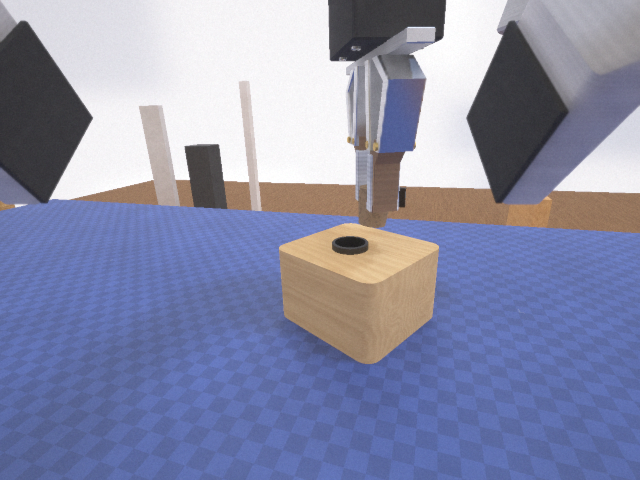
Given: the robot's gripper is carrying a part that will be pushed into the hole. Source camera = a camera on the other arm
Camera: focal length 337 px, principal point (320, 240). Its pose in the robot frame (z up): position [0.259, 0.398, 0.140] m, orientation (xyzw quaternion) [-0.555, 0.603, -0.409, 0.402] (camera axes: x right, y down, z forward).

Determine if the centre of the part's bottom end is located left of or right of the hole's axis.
right

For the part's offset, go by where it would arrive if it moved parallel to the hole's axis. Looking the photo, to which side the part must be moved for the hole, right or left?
Left

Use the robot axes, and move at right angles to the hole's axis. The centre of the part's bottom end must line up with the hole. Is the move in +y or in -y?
+y

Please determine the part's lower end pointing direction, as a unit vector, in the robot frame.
[0.01, 0.10, -1.00]

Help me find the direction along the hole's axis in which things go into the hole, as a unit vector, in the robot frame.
[0.00, 0.00, -1.00]

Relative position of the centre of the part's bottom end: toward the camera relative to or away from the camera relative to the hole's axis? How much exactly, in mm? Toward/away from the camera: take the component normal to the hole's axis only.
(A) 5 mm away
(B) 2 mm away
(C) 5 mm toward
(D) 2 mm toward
A

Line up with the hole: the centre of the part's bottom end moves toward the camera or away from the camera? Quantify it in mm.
5 mm toward

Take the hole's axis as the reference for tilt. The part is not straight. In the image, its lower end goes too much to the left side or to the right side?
left

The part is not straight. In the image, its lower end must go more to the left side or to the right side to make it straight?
right

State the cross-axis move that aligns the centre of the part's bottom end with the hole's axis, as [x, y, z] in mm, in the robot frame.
[-2.4, 15.3, 0.0]
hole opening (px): (350, 241)
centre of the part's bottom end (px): (371, 223)
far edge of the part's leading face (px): (371, 219)
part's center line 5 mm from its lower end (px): (372, 216)
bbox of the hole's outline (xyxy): [334, 236, 365, 247]
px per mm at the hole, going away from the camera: 0.5
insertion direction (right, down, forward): [0.03, 0.94, 0.34]
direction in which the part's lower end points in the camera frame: [-0.07, 0.94, 0.35]
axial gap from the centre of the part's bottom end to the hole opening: 12 mm
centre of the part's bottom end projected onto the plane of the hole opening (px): (371, 239)
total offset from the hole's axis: 16 mm
